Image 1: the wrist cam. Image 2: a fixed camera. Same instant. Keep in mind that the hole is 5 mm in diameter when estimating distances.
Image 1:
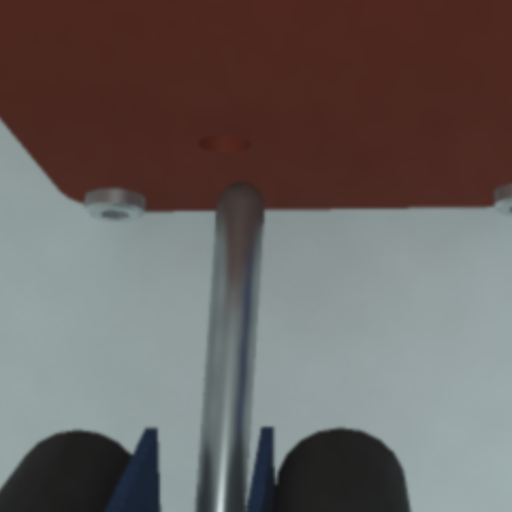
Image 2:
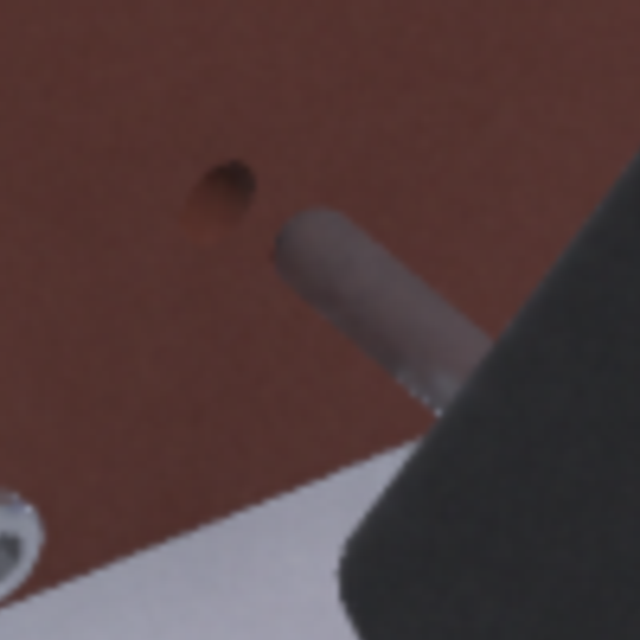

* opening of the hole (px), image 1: [224, 144]
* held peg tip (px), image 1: [242, 183]
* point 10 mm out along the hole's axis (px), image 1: [222, 244]
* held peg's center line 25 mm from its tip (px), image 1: [224, 442]
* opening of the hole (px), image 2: [217, 203]
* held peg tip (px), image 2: [292, 230]
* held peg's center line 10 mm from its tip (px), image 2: [408, 329]
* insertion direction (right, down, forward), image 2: [-0.55, -0.57, 0.61]
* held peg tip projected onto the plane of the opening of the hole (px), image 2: [244, 195]
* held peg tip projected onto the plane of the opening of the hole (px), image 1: [243, 144]
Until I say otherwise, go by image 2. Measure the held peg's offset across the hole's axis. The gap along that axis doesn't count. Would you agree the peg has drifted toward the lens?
No
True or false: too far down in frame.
False
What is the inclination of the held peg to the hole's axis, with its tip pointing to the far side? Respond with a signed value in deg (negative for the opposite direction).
1
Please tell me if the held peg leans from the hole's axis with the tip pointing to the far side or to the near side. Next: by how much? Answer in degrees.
far side, 1°
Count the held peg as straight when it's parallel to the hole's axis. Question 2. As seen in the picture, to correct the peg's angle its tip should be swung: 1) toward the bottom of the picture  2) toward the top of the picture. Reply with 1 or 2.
1
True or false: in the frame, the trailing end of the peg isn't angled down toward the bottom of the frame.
False
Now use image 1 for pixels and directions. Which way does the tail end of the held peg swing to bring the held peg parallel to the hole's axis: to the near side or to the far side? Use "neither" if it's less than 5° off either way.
neither
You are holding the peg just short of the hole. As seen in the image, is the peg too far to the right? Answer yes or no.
Yes
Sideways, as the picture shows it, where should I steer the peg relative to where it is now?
Further left
